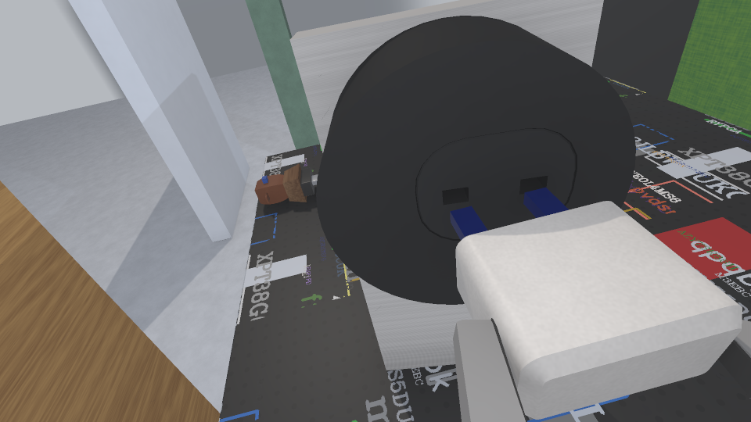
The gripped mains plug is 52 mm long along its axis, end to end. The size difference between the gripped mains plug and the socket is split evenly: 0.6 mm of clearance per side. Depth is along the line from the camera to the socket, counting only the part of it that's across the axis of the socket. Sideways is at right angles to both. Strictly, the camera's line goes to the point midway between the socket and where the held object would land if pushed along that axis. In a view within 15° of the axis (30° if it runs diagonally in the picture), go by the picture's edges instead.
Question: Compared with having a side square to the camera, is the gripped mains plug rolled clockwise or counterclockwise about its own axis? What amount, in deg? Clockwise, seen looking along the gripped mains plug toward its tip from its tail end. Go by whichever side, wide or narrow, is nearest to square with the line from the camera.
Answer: clockwise, 29.7°
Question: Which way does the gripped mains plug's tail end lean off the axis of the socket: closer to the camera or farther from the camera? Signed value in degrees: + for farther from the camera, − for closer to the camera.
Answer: +5.5
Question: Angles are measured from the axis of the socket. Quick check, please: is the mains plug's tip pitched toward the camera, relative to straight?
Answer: Yes
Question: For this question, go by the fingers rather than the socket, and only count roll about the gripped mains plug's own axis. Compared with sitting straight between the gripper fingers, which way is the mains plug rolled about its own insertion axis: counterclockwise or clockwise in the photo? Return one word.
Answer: counterclockwise
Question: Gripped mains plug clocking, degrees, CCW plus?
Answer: +9.8°
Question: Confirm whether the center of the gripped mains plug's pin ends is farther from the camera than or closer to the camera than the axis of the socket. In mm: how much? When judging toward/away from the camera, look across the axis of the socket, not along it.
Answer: farther, 2.8 mm
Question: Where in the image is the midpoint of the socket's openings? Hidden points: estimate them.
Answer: (494, 190)
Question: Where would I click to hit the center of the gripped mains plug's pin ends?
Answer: (497, 203)
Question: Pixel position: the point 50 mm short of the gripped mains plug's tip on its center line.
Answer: (624, 366)
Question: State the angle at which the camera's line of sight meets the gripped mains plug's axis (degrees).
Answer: 45.7°
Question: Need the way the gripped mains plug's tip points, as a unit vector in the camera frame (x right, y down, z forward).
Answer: [-0.18, -0.59, 0.79]
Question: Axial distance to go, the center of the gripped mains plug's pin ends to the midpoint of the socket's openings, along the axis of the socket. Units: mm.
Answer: 2.6 mm
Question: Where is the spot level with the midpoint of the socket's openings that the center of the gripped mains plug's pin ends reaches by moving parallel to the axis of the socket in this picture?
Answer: (494, 198)
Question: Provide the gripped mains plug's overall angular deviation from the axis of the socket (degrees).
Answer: 10.2°
